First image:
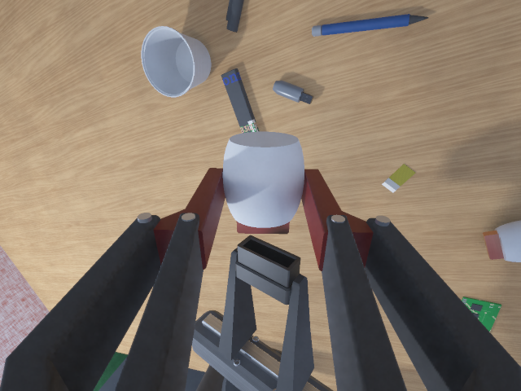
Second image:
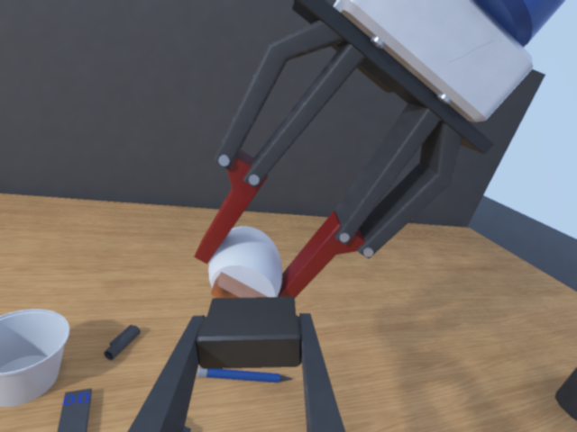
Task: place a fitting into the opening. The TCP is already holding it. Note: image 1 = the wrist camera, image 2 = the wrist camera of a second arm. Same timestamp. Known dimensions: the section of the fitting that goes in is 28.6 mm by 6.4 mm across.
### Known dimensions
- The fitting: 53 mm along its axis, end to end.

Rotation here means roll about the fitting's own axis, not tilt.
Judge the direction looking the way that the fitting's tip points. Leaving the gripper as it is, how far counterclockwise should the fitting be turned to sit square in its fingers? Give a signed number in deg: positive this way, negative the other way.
0

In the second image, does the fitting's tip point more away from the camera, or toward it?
toward
